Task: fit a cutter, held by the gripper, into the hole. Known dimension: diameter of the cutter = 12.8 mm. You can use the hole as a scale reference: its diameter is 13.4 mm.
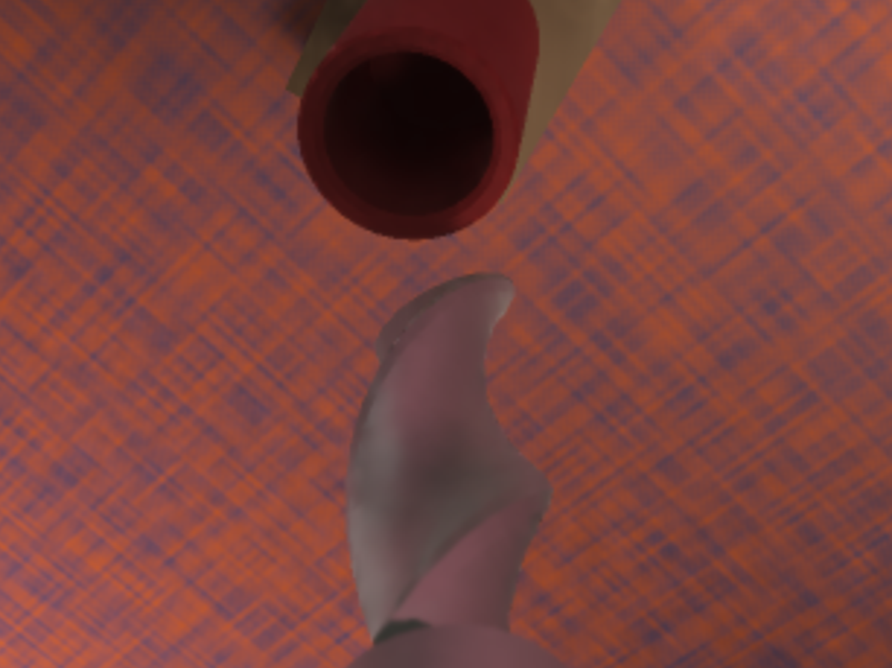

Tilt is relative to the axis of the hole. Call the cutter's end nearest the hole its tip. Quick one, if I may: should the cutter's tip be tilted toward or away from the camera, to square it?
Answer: Toward
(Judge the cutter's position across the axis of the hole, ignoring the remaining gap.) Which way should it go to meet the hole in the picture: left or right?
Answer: Left
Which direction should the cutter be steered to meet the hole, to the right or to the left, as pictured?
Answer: It should be steered to the left.
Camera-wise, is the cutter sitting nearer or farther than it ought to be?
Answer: farther
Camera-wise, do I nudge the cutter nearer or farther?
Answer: nearer
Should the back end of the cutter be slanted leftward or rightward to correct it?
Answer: It should be slanted leftward.
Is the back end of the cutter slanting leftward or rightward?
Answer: It slants rightward.
